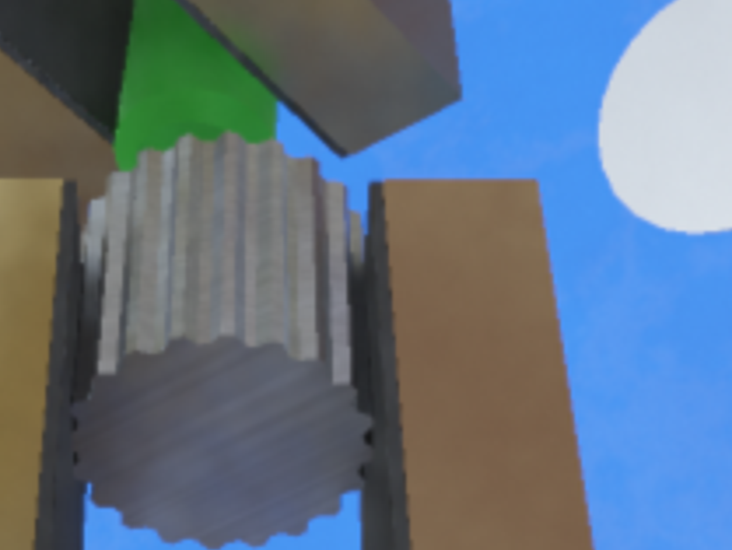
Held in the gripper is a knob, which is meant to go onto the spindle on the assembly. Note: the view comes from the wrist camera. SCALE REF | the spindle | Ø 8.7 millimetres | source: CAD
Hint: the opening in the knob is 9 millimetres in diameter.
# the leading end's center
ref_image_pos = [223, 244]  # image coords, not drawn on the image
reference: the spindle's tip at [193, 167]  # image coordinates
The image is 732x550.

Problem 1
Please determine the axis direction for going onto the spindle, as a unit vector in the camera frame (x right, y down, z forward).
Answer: [0.06, -0.73, 0.68]
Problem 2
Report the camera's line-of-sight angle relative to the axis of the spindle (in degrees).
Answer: 41°
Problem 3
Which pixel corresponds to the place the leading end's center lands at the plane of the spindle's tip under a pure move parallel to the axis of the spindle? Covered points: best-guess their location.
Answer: [232, 148]
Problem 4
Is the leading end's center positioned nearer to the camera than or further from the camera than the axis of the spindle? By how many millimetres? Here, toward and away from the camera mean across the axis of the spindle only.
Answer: Nearer, 1.6 mm
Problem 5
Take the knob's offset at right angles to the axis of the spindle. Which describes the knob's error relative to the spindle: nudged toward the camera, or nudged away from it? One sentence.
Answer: It's nudged toward the camera.
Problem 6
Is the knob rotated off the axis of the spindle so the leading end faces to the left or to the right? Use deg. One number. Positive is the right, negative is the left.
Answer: -2
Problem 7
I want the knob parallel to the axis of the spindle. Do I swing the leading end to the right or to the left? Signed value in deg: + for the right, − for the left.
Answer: 2
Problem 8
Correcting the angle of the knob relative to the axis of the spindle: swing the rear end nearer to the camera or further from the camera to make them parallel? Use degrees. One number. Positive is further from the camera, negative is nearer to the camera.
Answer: 2
